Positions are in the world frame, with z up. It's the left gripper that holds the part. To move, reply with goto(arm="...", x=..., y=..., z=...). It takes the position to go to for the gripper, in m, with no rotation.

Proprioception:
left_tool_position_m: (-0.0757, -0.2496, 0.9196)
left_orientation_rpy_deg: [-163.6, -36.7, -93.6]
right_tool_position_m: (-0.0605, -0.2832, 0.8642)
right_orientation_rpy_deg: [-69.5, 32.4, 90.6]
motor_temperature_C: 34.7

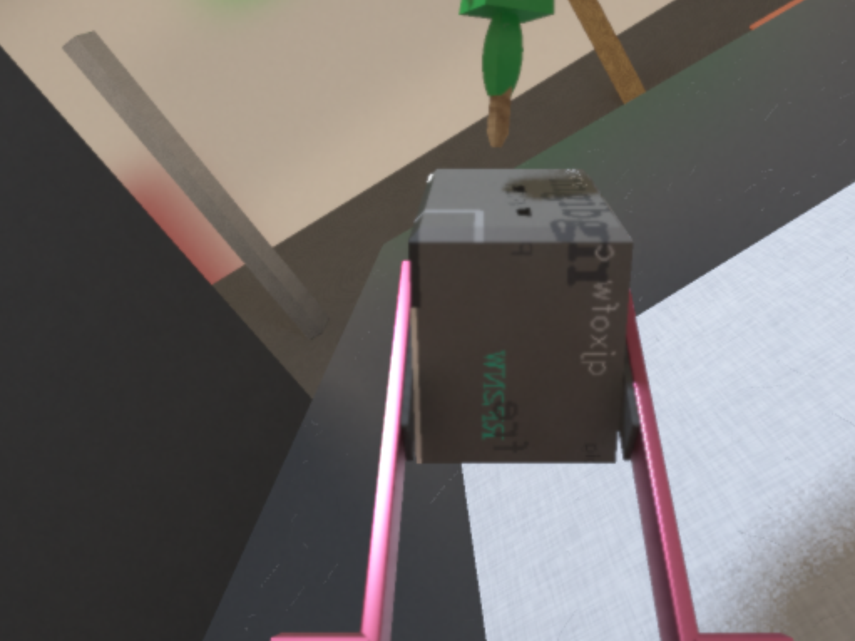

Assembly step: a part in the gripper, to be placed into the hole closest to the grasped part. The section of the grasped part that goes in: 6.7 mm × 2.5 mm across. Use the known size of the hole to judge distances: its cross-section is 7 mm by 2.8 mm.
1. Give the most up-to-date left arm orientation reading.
[-163.6, -36.7, -93.6]
